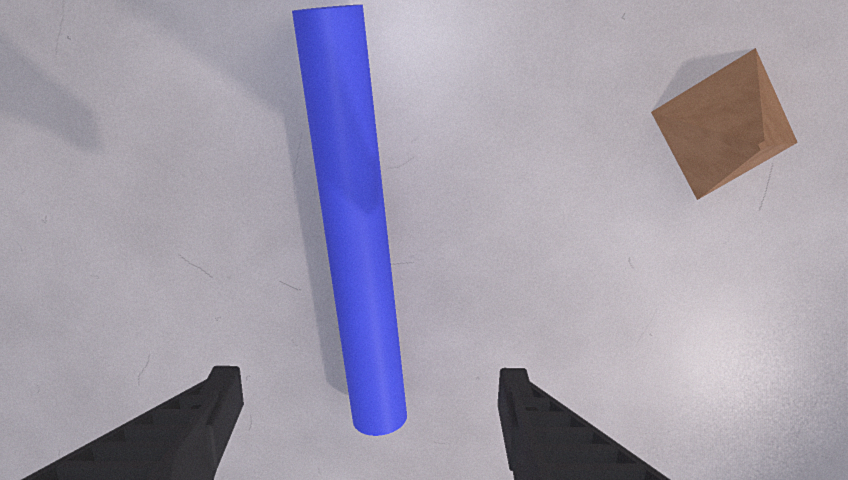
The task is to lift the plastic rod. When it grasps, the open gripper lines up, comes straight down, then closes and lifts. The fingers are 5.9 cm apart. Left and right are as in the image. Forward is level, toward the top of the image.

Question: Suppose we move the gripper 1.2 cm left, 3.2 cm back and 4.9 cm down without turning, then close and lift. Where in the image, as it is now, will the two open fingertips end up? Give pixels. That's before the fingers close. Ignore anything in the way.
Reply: (256, 380) and (440, 381)

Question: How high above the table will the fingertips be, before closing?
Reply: 0.9 cm

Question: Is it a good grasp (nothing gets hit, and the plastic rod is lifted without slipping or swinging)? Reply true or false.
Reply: true
